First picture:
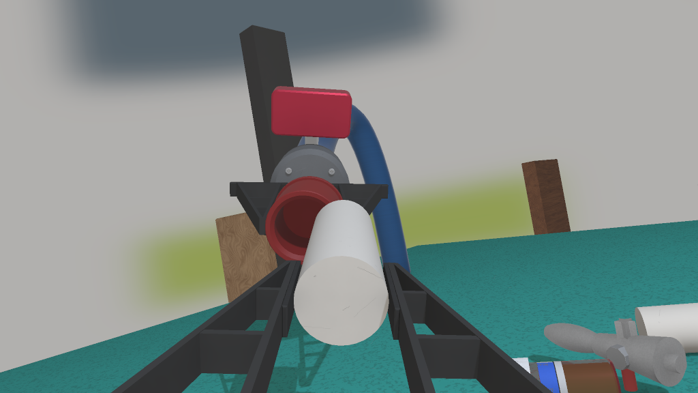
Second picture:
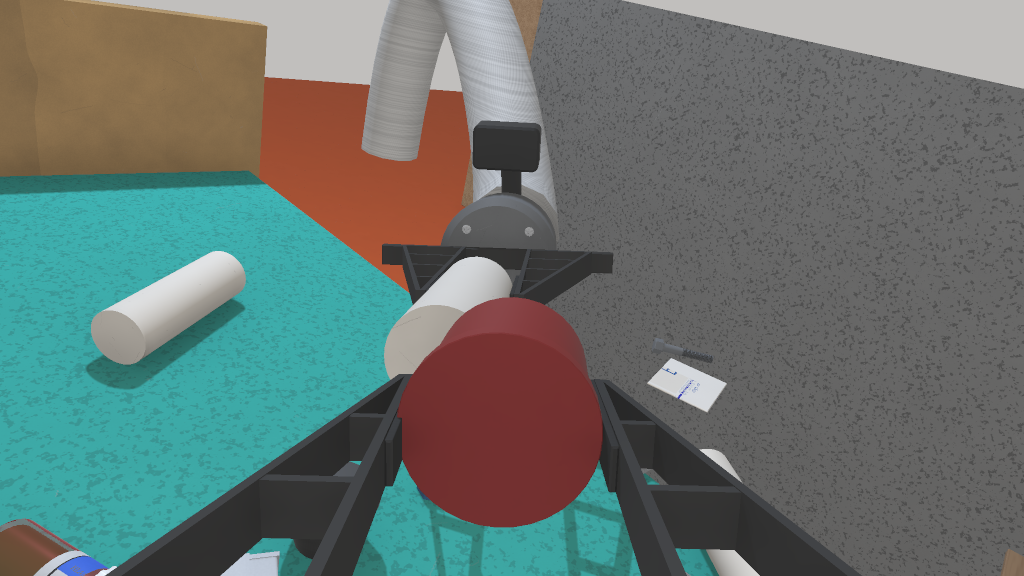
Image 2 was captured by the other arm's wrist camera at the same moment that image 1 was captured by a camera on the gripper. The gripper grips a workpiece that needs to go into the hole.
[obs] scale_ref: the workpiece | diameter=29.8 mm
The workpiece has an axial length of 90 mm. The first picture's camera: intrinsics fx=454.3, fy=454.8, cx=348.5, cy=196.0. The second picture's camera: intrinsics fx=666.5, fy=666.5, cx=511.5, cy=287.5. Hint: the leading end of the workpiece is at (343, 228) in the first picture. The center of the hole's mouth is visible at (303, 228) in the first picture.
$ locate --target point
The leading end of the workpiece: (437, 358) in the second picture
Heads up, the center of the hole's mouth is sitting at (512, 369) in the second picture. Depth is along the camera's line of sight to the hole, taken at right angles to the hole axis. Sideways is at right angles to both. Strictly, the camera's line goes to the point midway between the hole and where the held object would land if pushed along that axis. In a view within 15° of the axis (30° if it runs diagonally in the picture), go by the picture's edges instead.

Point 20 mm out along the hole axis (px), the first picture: (299, 239)
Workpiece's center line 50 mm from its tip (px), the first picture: (342, 260)
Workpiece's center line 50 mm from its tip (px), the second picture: (463, 315)
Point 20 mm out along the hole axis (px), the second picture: (516, 348)
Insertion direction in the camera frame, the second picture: [-0.06, 0.19, -0.98]
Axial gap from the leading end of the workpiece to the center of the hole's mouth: 3.1 mm
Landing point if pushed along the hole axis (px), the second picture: (435, 361)
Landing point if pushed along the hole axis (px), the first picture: (343, 227)
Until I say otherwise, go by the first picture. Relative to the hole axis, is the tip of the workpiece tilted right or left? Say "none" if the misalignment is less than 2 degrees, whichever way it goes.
none
